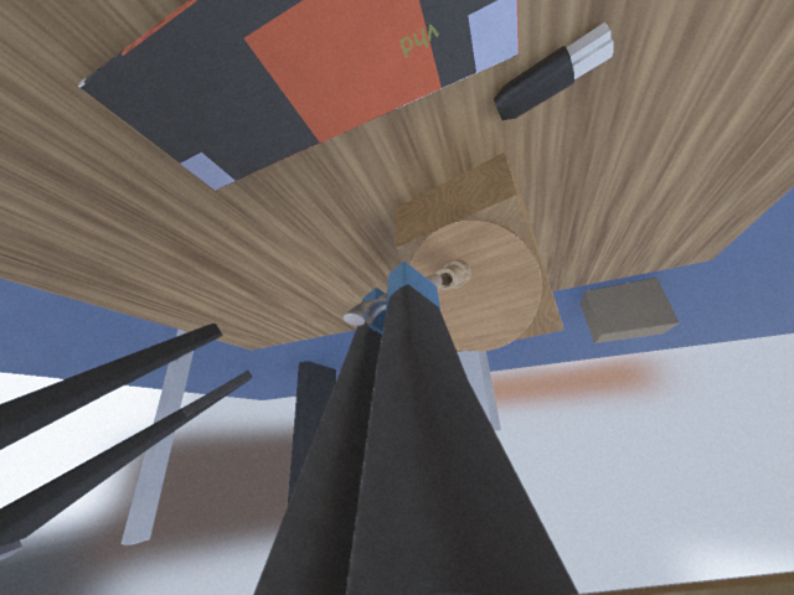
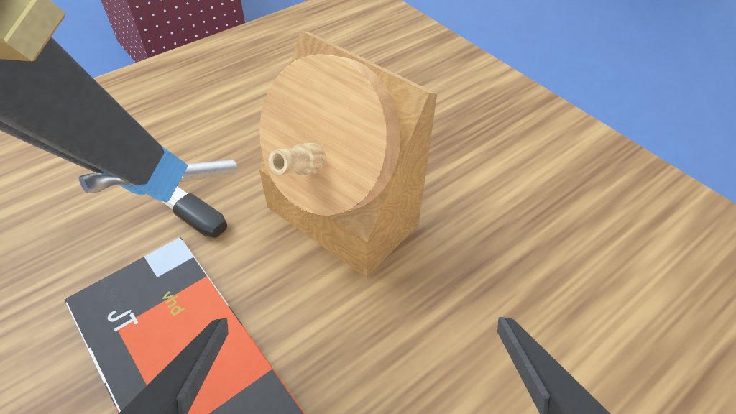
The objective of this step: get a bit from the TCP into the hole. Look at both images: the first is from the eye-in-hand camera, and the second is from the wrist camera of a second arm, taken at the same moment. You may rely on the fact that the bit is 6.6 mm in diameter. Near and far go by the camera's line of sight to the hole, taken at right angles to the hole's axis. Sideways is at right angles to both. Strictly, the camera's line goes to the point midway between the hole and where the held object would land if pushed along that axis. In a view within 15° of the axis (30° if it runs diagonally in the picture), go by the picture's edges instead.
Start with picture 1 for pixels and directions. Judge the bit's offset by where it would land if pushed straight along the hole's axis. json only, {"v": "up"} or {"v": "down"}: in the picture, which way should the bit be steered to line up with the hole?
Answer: {"v": "down"}
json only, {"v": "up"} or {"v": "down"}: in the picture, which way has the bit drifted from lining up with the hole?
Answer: {"v": "up"}
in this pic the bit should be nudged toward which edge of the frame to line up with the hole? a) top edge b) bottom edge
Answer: b
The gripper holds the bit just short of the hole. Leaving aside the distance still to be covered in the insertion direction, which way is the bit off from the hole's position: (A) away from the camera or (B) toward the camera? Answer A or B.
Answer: B
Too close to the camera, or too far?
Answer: Too close.
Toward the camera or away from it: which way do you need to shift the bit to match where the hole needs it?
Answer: Away
